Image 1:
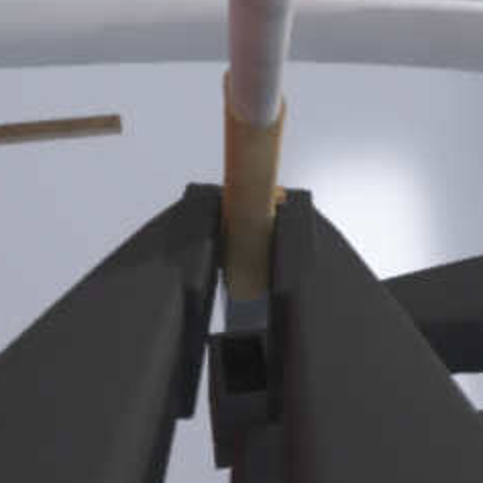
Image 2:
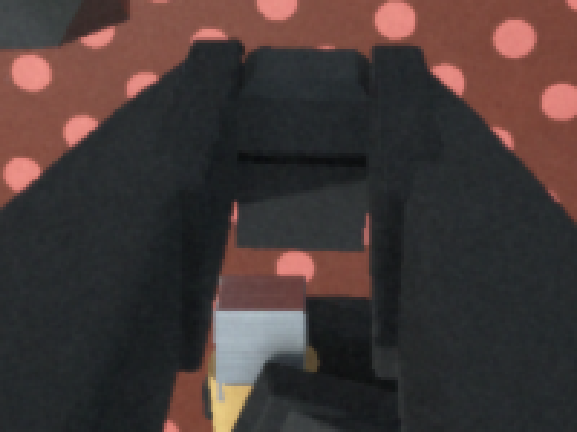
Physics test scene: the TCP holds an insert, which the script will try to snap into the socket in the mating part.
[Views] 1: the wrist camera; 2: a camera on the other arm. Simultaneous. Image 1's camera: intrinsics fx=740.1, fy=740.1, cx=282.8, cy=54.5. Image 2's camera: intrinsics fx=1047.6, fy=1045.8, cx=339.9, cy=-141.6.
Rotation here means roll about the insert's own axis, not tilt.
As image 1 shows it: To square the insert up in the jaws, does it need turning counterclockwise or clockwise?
clockwise
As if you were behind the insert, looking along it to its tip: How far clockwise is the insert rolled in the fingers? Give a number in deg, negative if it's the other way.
-11
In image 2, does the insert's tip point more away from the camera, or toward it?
toward
